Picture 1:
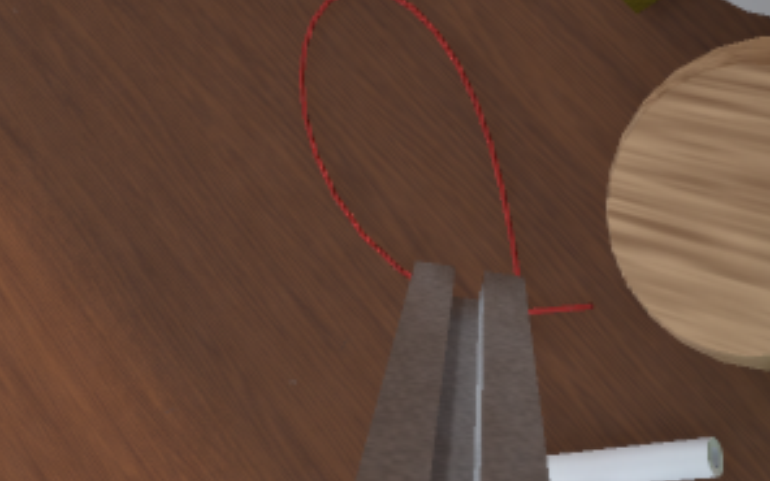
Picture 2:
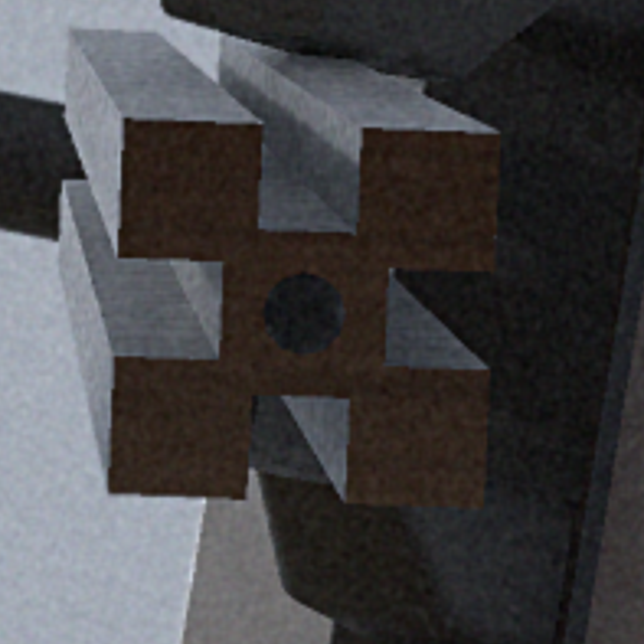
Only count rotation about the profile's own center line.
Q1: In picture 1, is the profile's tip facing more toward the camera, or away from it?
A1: Away

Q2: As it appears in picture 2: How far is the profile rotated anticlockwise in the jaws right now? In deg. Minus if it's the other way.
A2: 7

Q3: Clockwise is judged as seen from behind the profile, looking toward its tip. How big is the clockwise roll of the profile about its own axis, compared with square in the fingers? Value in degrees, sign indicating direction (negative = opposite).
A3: 7

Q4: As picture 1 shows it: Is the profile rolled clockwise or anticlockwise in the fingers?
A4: Clockwise
